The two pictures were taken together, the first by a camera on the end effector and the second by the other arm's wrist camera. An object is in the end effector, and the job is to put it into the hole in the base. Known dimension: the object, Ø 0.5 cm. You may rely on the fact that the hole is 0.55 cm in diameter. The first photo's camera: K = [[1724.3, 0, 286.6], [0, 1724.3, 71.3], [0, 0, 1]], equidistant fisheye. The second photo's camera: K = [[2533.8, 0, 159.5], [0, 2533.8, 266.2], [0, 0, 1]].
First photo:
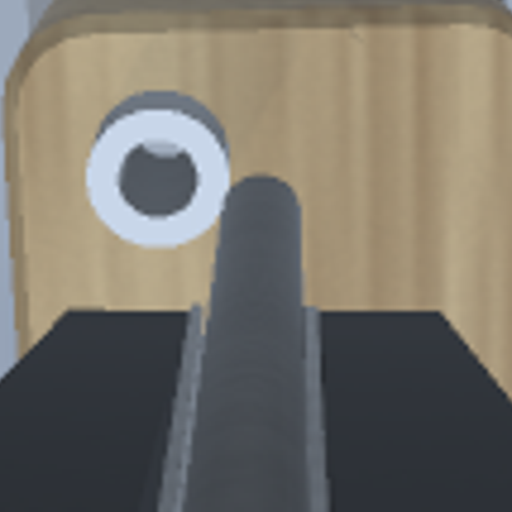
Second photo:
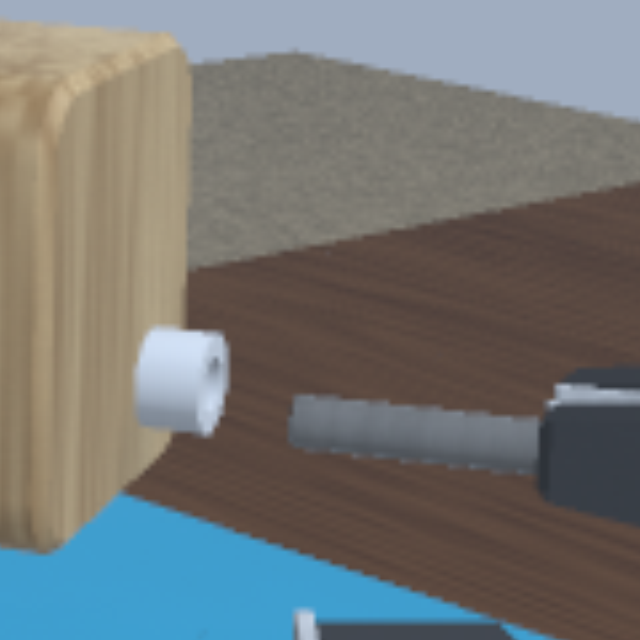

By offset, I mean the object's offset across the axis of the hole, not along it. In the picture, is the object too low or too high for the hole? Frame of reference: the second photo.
It's too low in the picture.

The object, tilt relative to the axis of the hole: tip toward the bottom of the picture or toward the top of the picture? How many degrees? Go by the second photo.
down, 1°

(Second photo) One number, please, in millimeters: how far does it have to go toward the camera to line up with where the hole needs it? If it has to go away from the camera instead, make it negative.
-6 mm

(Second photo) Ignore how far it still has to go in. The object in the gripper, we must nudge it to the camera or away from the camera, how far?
Away from the camera, 6 mm.

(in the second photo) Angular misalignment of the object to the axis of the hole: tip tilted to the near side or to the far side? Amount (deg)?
near side, 2°

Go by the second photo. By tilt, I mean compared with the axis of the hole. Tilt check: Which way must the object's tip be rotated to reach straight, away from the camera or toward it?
The tip must be rotated 2° away from the camera.
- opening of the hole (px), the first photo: (157, 179)
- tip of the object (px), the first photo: (261, 211)
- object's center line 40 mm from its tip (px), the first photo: (247, 484)
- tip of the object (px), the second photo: (293, 420)
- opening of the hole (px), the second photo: (212, 384)
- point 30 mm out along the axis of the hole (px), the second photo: (521, 422)
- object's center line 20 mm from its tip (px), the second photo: (509, 444)
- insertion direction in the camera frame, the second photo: [-0.95, -0.10, 0.30]
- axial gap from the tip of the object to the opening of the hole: 1.0 cm
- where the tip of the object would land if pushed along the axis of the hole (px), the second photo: (191, 407)
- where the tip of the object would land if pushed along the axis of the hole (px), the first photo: (258, 171)

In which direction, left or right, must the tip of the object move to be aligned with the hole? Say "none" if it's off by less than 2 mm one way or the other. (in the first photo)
left
